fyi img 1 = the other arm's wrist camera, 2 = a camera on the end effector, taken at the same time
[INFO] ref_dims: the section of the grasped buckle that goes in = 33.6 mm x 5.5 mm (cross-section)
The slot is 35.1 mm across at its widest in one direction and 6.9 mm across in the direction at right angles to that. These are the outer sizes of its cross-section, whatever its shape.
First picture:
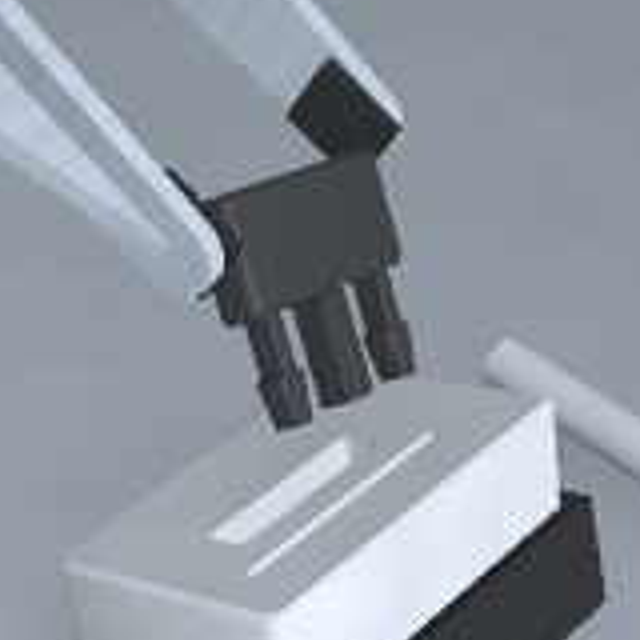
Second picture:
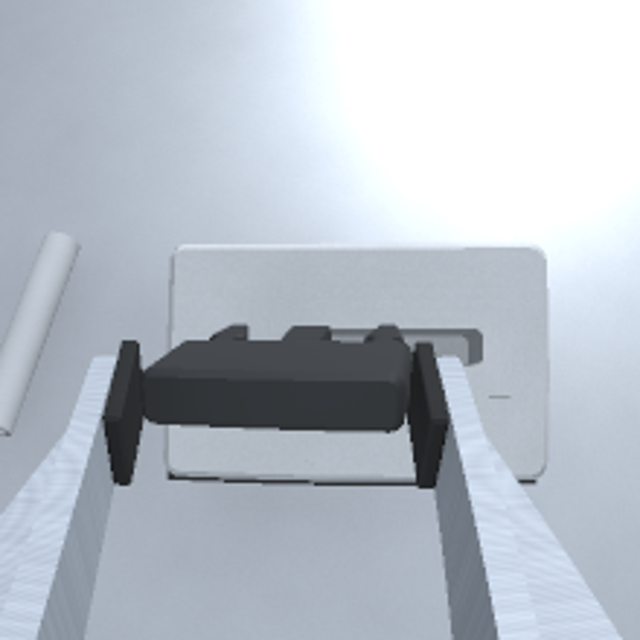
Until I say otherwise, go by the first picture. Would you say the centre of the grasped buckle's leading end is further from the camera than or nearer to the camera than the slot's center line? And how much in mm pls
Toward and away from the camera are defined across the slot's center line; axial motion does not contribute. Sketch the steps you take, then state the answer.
Leading end at (348, 401), slot at (294, 488)
Gap along the axis ≈ 8.3 mm
Pushed straight in, it lands at (354, 447)
Its miss has a component of 29.9 px further from the camera
Scale that way ≈ 2.8 px/mm
Offset = 29.9 / 2.8 = 10.7 mm
Answer: Further, 10.7 mm
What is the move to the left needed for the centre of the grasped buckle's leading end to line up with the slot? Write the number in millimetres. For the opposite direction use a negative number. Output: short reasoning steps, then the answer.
Leading end at (348, 401), slot at (294, 488)
Gap along the axis ≈ 8.3 mm
Pushed straight in, it lands at (354, 447)
Its miss has a component of 65.1 px to the right
Scale that way ≈ 6.47 px/mm
Offset = 65.1 / 6.47 = 10.1 mm
Answer: 10.1
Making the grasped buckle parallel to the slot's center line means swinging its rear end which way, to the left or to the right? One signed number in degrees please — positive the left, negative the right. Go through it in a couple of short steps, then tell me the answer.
Leading end at (348, 401)
30 mm back along its center line: (293, 217)
If it were straight, that would be at (323, 219)
The difference has a component of 28.6 px to the left
At about 6.8 px/mm, that's 28.6 / 6.8 = 4.2 mm
Its rear end leans asin(4.2 / 30) = 8° that way, so its leading end points to the right
Answer: -8
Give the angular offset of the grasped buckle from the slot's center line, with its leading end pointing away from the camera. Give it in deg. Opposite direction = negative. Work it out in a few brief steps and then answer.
If it were straight, the grasped buckle would be seen about 66° from end-on
It's seen about 84° from end-on
Its rear end leans 84 - 66 = 18° further from the camera, so its leading end points nearer to the camera
Answer: -18
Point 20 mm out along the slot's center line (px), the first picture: (276, 372)
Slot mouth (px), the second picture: (391, 347)
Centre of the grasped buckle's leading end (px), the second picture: (312, 339)
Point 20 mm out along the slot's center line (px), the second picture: (400, 340)
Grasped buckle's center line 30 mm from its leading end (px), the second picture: (276, 388)
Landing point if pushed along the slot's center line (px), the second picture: (313, 342)
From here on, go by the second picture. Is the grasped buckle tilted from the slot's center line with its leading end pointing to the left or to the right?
Right
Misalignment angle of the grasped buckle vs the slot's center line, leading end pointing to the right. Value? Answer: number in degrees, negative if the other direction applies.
9
